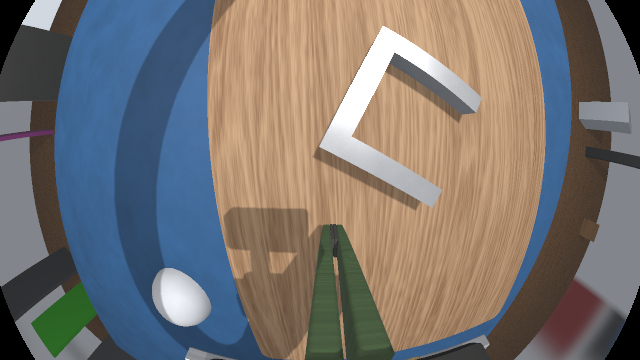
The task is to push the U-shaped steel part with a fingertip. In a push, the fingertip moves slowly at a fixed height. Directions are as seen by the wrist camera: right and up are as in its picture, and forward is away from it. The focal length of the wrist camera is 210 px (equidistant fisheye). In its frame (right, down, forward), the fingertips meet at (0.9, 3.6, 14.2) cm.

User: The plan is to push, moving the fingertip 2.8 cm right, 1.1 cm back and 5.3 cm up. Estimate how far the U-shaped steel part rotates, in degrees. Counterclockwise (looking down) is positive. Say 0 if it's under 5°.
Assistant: 0

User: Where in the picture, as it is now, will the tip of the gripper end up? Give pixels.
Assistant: (376, 153)

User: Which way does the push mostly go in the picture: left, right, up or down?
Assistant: up

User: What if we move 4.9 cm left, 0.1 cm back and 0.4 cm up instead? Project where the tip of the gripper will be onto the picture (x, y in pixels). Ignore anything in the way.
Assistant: (262, 225)

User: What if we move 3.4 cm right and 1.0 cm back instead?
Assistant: (383, 234)

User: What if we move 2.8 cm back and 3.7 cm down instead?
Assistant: (333, 300)
